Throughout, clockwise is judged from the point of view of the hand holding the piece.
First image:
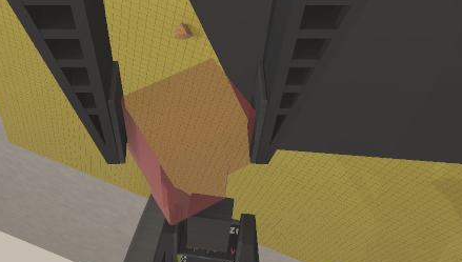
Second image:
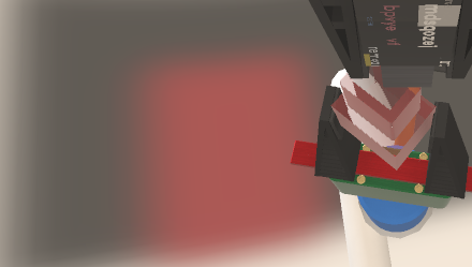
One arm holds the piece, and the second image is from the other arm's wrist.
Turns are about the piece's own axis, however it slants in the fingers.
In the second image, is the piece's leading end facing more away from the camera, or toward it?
Toward

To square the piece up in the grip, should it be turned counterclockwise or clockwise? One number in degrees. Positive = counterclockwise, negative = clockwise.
-30
